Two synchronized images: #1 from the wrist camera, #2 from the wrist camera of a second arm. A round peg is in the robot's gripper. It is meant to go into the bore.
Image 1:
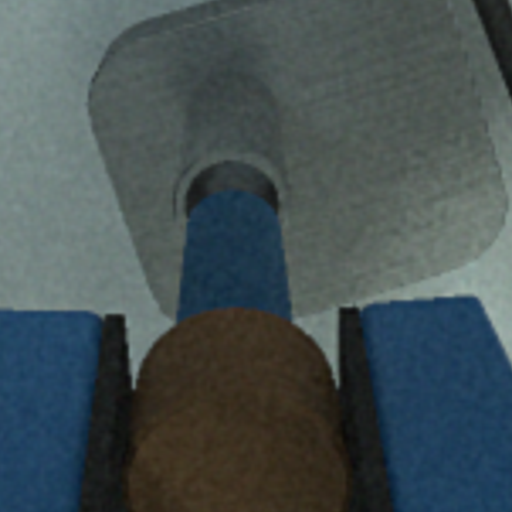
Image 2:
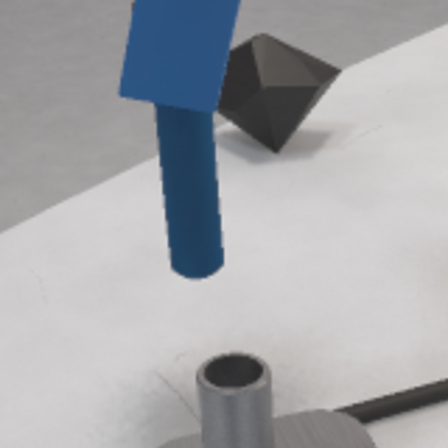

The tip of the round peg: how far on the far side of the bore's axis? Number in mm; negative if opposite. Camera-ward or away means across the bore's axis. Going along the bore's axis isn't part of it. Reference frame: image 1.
-5.0

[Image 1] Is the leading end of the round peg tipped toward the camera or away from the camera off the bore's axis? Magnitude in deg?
1.4 degrees away

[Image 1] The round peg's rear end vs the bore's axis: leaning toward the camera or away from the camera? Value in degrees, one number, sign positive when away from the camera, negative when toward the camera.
-1.4

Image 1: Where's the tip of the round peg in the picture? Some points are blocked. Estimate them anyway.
(233, 230)

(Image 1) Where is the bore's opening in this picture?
(231, 204)

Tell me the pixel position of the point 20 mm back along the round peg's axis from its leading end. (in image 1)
(234, 308)

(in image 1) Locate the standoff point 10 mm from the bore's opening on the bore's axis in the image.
(231, 235)

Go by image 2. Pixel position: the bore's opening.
(233, 371)

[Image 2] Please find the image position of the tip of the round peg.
(198, 269)

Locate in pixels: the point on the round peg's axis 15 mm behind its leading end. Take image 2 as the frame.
(190, 192)

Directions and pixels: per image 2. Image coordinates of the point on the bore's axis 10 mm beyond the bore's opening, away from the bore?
(230, 325)

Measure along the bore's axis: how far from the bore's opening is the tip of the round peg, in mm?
21.5 mm

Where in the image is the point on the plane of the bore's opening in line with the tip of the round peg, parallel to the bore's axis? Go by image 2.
(206, 371)

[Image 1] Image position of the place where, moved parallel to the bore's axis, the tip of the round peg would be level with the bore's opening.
(233, 165)
